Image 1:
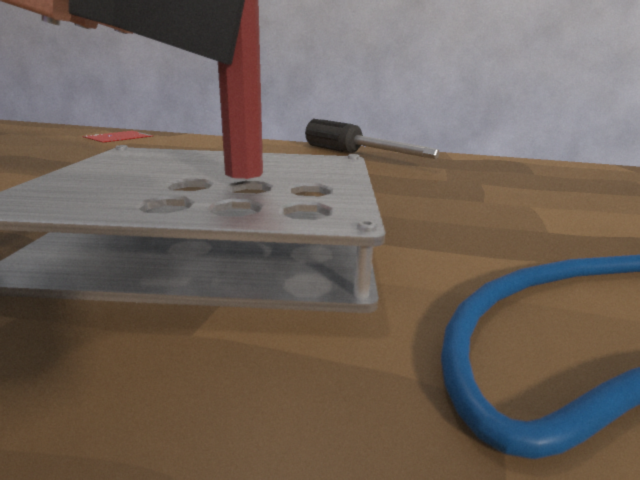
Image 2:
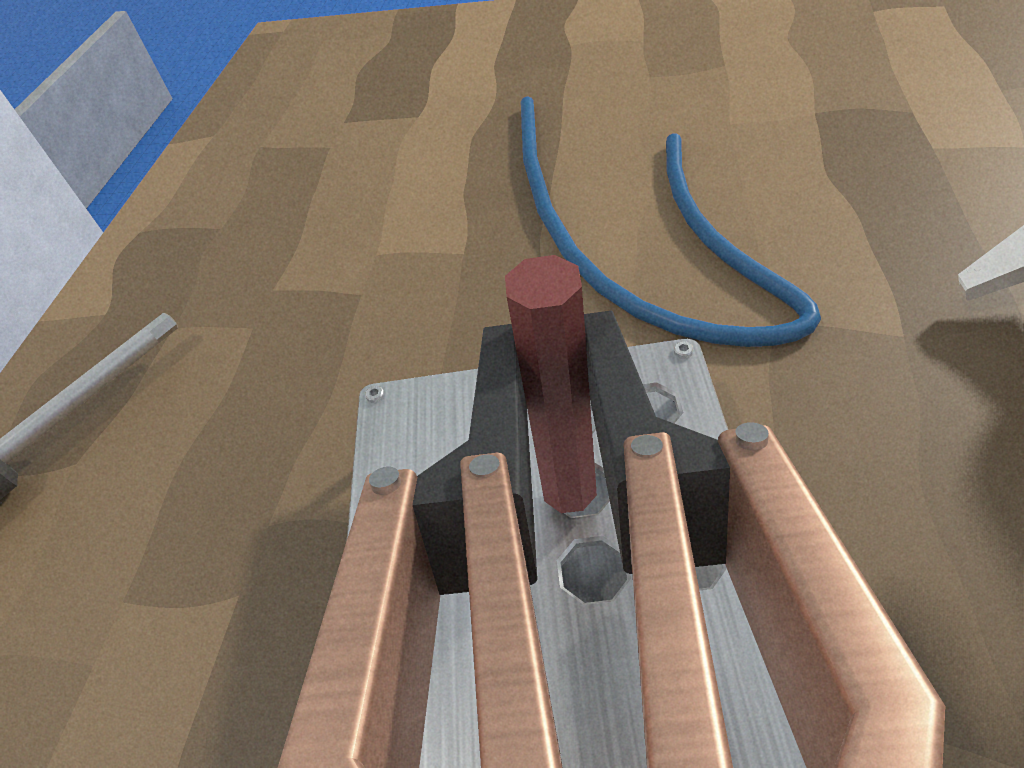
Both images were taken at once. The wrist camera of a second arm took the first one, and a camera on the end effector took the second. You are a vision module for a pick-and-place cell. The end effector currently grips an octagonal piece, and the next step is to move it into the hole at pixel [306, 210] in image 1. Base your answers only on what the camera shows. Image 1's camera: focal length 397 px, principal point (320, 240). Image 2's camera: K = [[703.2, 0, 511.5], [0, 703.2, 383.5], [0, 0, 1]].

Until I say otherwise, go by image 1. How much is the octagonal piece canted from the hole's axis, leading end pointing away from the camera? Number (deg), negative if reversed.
0.2
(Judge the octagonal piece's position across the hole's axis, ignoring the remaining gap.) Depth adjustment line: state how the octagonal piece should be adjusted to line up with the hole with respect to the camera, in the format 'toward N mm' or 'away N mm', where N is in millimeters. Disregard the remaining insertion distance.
toward 30.2 mm
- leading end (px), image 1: (244, 173)
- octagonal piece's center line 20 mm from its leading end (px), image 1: (241, 120)
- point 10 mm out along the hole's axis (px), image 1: (306, 180)
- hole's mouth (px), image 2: (650, 407)
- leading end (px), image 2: (569, 489)
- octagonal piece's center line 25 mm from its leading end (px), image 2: (562, 433)
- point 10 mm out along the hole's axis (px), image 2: (650, 385)
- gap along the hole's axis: 4.4 mm
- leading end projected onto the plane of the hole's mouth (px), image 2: (570, 497)
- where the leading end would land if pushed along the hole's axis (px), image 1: (244, 184)
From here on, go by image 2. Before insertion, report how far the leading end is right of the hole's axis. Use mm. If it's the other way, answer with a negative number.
-23.0
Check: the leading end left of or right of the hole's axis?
left
